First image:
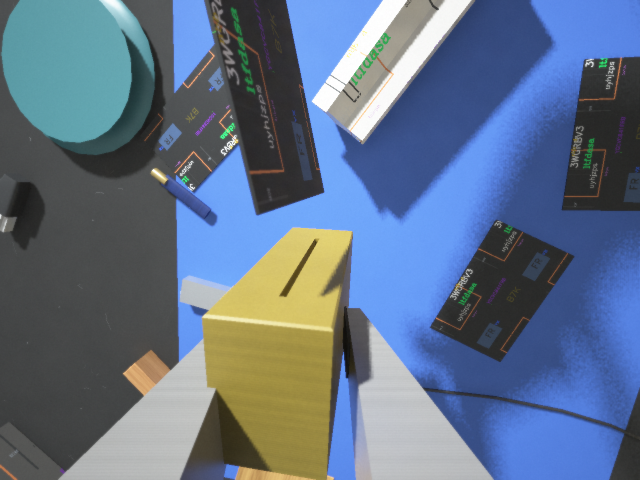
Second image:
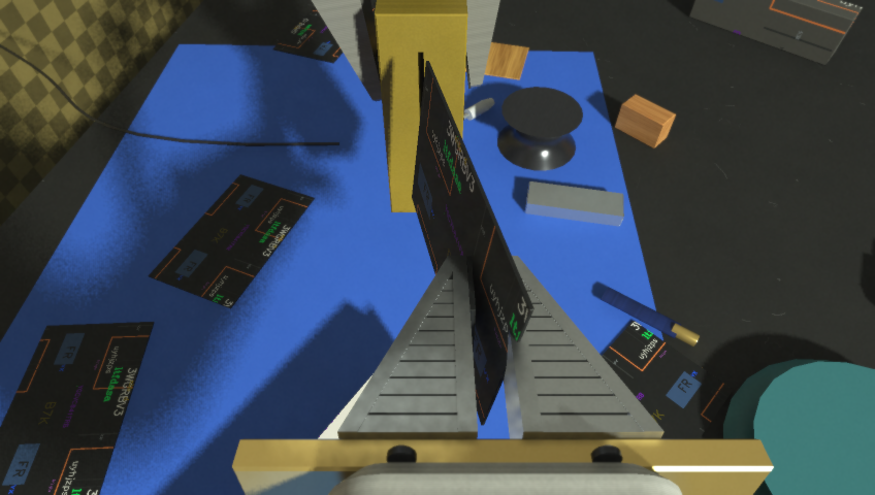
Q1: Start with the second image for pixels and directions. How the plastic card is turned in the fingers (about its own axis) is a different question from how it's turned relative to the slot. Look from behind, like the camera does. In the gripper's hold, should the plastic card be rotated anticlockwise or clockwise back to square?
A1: It should be rotated anticlockwise by 6.5 degrees.
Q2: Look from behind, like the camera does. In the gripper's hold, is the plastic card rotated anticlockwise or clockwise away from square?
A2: It's rotated clockwise by 6.5 degrees.
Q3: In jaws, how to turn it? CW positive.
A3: -6.5°
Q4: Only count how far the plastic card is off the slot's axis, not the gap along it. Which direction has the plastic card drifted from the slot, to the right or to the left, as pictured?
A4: It has drifted to the left.
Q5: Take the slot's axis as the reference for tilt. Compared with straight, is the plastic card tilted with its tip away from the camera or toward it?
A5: It's tilted with its tip toward the camera.
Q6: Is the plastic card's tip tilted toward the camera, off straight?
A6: Yes.
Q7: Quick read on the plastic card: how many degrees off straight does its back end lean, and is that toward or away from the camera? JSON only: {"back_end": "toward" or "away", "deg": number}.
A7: {"back_end": "away", "deg": 2.8}
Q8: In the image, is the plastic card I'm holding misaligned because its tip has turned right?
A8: No
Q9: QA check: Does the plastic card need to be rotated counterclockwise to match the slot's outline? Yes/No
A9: Yes
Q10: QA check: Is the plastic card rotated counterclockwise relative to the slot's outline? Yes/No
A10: No
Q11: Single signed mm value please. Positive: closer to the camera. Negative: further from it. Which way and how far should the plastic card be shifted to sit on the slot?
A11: -9.9
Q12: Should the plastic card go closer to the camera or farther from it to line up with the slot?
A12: Farther
